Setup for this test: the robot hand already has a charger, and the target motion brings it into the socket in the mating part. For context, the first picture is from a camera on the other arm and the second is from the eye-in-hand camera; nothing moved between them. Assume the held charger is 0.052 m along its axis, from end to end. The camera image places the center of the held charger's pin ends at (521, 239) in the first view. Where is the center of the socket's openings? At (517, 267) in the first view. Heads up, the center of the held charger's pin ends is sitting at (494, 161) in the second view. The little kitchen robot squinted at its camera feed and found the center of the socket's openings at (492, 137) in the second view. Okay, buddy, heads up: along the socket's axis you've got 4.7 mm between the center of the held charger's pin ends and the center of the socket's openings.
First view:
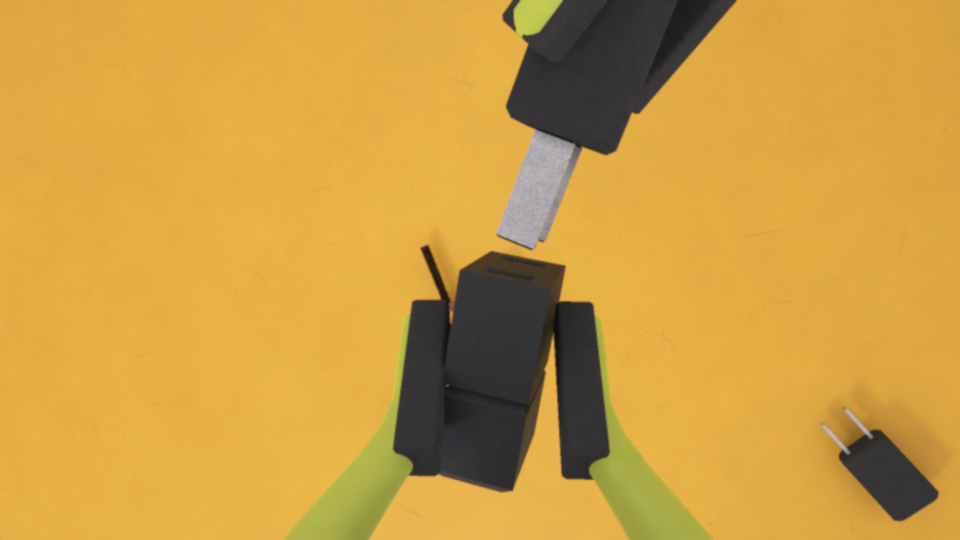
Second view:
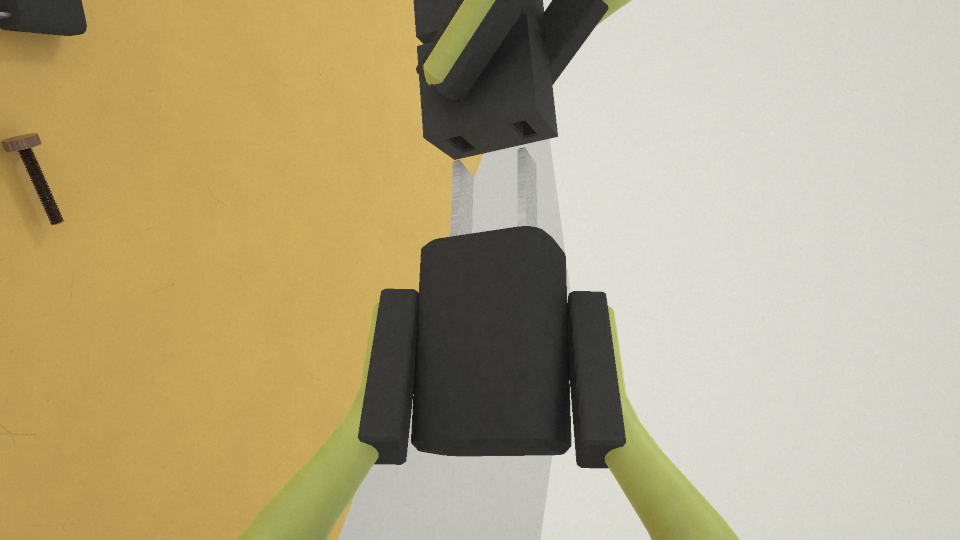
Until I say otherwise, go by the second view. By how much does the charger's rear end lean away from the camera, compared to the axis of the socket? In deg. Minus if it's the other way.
-10

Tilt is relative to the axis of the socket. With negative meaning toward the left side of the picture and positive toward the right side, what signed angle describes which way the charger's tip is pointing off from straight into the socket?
+5°

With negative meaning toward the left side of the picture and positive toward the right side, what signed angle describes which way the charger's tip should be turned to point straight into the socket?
-5°

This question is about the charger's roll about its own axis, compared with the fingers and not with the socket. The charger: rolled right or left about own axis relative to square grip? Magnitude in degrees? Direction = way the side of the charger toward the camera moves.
22 degrees left

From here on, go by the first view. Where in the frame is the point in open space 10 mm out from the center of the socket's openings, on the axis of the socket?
(527, 207)

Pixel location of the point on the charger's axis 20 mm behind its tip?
(567, 121)

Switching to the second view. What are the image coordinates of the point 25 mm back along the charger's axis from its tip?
(493, 289)

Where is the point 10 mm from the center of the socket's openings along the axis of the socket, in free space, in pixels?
(496, 188)

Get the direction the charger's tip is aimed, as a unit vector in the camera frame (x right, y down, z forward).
[0.02, -0.94, 0.34]

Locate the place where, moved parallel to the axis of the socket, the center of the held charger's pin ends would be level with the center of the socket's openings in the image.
(492, 137)

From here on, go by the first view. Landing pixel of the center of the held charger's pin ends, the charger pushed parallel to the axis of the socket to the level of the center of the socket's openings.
(516, 267)
